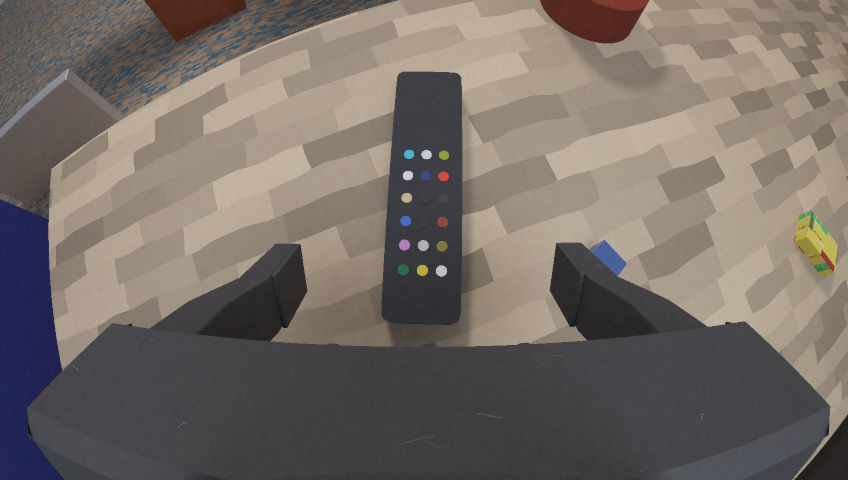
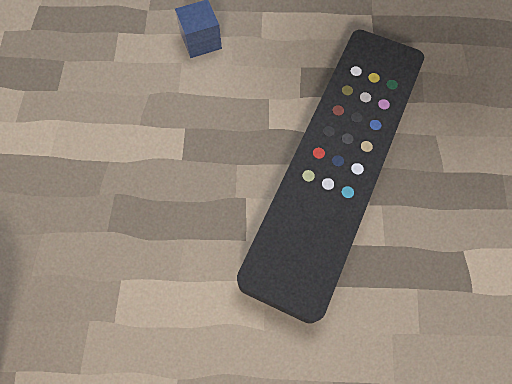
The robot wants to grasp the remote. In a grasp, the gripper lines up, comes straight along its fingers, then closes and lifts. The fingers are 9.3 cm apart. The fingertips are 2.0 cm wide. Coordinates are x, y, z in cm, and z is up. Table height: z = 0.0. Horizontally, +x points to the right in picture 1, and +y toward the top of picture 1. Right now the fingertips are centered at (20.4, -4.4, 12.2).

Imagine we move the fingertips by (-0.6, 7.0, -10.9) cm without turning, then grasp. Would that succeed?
Yes

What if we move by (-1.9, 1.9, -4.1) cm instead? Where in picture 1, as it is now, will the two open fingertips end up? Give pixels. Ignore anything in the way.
(295, 243) and (484, 243)

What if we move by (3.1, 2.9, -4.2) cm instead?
(396, 224) and (579, 224)
